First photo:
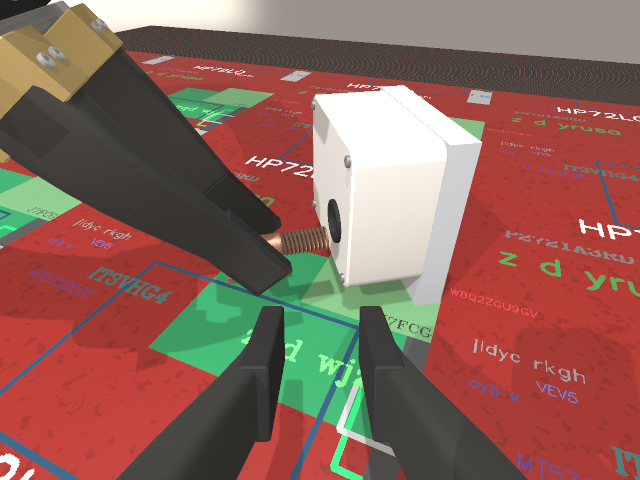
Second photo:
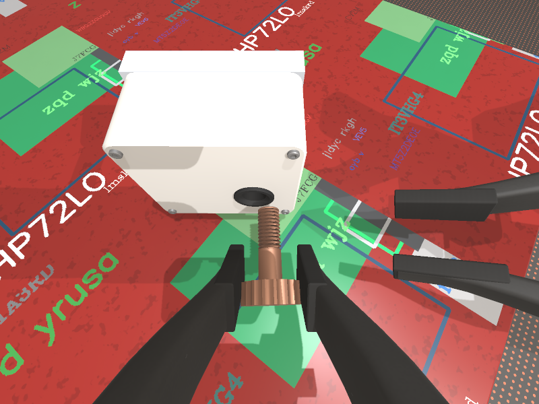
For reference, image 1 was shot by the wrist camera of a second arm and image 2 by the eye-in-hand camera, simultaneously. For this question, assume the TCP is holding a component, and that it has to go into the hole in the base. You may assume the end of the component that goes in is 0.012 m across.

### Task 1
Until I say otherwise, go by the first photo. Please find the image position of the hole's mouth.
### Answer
(332, 221)
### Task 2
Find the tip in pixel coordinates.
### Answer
(326, 237)
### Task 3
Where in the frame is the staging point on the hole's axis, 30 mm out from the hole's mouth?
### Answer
(271, 228)
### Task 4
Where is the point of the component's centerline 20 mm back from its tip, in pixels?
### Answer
(284, 244)
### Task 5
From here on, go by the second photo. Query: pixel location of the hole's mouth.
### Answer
(254, 199)
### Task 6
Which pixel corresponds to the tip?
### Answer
(268, 210)
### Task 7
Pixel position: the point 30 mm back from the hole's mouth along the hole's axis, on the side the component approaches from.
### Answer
(252, 254)
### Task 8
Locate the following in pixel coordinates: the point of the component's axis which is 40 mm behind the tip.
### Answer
(270, 287)
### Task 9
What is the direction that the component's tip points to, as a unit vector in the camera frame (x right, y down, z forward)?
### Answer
[-0.03, -0.92, 0.40]
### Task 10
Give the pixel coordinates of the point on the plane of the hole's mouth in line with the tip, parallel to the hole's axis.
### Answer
(268, 201)
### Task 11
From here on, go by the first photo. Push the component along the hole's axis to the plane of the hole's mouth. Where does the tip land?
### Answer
(335, 236)
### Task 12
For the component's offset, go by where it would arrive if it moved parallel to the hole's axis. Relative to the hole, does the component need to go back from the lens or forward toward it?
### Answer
Back from the lens, 4.2 mm.
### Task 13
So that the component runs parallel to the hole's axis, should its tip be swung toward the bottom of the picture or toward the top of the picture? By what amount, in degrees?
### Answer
down, 1 degree
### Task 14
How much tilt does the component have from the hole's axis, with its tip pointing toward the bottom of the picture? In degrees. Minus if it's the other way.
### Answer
-1
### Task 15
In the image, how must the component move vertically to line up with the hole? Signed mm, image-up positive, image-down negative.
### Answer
+7.5 mm
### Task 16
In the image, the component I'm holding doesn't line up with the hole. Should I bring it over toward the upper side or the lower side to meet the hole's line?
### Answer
upper
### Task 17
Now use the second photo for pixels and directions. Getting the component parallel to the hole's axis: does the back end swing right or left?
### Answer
left
